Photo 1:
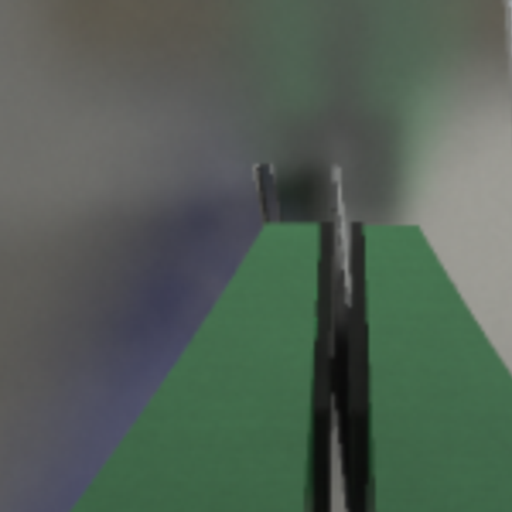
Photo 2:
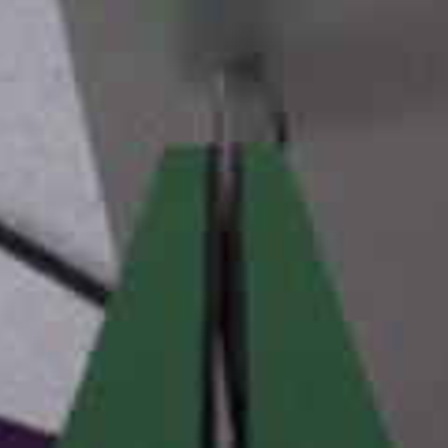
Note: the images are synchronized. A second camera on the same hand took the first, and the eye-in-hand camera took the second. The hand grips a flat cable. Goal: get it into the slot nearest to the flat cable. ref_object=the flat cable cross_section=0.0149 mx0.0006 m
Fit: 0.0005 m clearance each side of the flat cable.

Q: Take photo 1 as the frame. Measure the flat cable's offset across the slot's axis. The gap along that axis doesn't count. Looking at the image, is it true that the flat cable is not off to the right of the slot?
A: No
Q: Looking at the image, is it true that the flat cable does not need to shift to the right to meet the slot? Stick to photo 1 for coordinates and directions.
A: Yes
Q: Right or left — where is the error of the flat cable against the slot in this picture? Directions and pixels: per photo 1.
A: Right
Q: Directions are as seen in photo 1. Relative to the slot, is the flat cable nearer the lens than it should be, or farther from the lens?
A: Nearer
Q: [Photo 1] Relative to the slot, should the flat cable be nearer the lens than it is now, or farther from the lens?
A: Farther
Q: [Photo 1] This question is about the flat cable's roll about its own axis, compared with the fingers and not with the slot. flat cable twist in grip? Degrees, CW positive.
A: -5°
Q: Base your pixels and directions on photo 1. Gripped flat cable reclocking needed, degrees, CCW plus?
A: -5°
